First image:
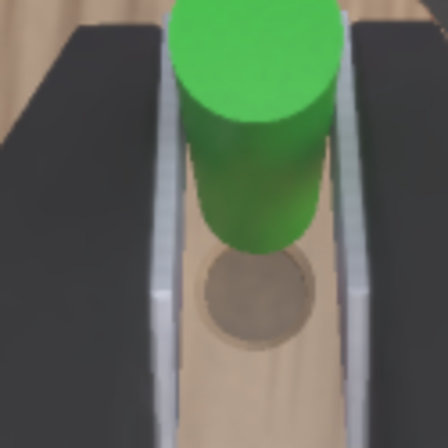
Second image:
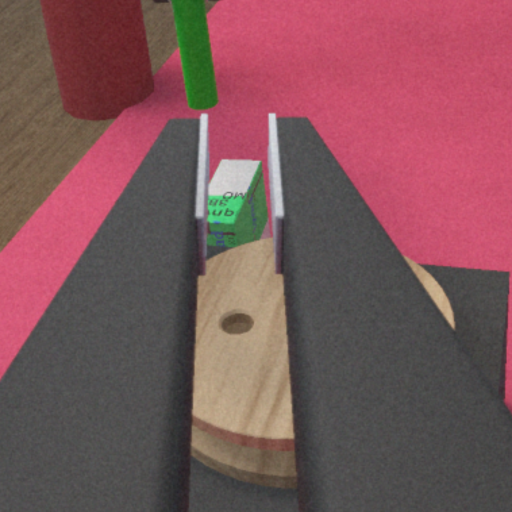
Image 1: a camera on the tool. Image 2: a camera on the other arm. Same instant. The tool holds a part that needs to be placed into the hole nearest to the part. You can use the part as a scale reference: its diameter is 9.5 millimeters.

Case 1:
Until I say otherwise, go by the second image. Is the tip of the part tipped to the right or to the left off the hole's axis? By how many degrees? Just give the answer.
0°
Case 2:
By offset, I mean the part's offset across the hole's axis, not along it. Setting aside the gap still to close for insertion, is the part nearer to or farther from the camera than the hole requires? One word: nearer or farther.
farther
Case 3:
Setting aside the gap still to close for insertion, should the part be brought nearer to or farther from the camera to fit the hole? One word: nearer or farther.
nearer
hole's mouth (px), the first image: (254, 289)
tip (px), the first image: (258, 194)
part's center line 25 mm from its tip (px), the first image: (257, 146)
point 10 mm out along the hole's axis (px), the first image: (254, 281)
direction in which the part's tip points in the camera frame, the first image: [0.01, 0.15, 0.99]
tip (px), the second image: (203, 102)
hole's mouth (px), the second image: (237, 321)
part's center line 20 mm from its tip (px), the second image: (194, 43)
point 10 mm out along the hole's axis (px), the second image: (234, 299)
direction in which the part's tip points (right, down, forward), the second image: [0.12, 0.86, 0.50]
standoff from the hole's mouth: 86.6 mm
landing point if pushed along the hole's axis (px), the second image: (236, 319)
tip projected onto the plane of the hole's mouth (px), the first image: (259, 297)
